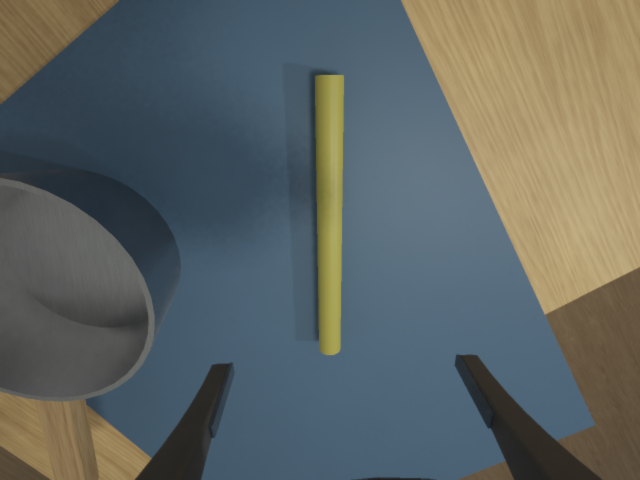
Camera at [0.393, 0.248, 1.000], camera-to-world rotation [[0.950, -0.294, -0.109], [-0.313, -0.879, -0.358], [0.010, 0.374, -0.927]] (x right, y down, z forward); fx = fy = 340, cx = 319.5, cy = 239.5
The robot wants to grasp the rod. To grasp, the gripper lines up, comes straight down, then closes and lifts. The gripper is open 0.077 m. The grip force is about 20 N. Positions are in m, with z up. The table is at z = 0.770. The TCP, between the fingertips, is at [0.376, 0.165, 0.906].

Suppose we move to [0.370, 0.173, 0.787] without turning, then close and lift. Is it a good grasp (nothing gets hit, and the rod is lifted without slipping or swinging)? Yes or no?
No

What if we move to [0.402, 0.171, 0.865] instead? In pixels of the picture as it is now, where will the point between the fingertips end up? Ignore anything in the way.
[390, 274]

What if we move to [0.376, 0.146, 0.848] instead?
[346, 312]
